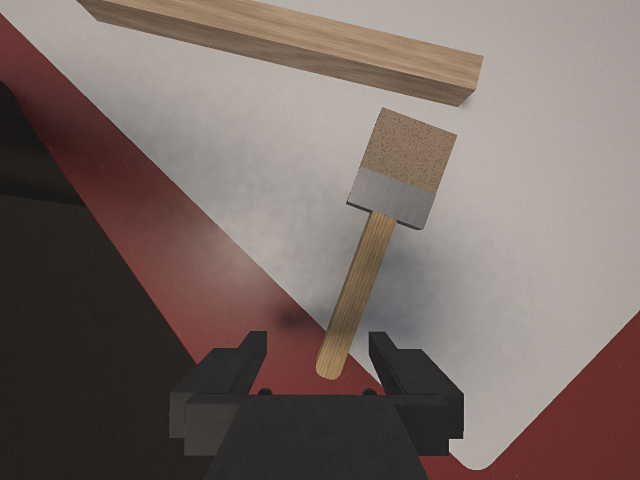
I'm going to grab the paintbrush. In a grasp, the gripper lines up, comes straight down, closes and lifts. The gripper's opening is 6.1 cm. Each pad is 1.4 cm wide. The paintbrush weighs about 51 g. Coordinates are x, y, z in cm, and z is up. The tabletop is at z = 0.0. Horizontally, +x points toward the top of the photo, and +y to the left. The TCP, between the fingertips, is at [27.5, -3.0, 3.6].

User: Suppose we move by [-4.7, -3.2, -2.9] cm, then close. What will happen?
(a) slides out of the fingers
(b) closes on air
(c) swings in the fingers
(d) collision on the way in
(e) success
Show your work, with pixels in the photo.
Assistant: Open fingertips: [319, 390] and [404, 390]
Their height above the table: 0.7 cm
Way in: clear.
Between the pads: nothing. They close 0.3 cm to the side of it.
Answer: b

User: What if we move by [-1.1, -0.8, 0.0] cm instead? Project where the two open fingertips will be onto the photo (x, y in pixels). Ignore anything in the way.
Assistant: [280, 359] and [381, 360]

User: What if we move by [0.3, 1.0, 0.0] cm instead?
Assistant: [249, 337] and [351, 337]

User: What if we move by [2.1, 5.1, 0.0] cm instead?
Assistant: [182, 306] and [284, 307]
